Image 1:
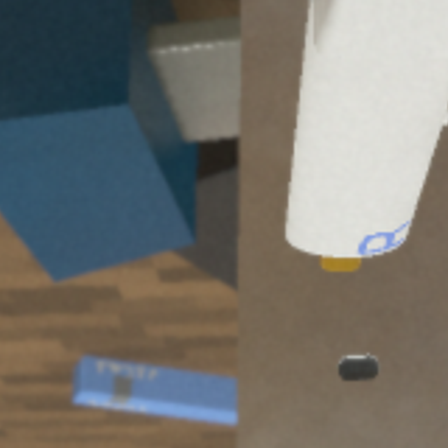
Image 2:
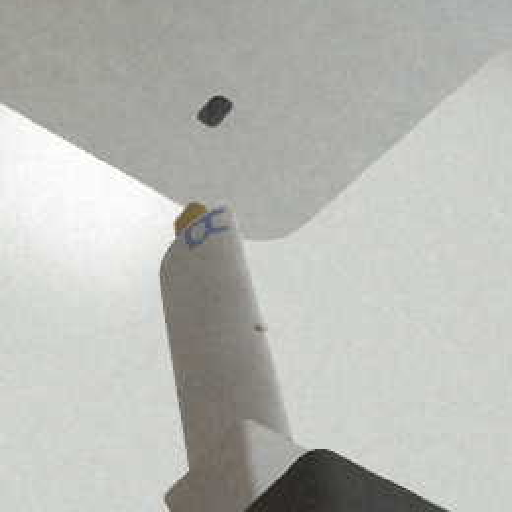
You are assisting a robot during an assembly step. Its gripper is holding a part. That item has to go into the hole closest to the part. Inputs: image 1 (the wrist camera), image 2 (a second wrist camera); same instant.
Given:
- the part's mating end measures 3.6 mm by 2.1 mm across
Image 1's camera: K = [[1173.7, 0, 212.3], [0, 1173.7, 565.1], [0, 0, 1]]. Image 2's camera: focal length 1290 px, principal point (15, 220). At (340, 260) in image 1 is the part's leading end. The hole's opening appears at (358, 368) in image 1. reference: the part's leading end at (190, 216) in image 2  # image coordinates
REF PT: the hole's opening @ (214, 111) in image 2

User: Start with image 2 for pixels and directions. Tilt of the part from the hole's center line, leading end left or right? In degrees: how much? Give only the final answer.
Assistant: 6.6 degrees left
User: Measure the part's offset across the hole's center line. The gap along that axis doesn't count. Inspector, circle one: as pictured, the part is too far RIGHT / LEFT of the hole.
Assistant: Left
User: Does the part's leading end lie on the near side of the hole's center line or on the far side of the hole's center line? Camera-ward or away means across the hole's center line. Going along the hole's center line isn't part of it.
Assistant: Near side
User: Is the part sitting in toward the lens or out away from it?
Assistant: in
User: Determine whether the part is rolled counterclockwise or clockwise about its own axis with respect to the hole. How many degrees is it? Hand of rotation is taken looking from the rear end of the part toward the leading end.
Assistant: 0.0 degrees
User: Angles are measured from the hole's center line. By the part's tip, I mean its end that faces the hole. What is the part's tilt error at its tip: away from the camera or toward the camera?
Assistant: The tip is off by 8.2° away from the camera.
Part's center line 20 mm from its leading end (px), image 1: (365, 139)
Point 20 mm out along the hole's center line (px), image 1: (341, 288)
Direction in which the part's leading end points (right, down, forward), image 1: [0.01, 0.19, 0.98]
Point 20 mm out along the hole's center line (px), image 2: (217, 236)
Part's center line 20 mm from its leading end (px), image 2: (217, 346)
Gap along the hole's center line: 19 mm
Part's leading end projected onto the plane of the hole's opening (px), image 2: (190, 99)
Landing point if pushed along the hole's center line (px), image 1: (356, 340)
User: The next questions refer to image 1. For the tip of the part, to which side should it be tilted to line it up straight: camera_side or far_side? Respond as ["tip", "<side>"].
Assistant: ["tip", "camera_side"]
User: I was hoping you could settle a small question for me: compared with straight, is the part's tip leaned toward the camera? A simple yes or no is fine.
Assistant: No
